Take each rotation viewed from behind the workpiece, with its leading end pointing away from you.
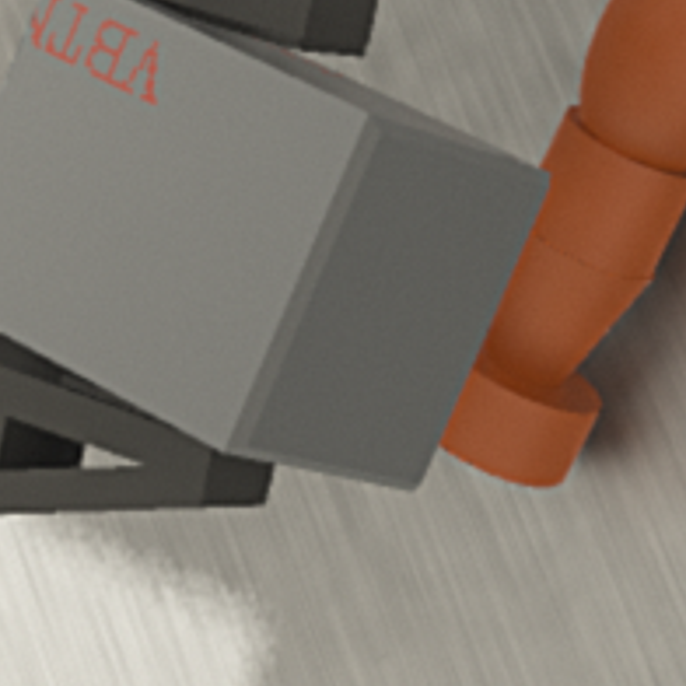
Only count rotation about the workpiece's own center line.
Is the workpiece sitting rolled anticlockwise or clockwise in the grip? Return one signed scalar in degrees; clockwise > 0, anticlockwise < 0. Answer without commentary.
-8
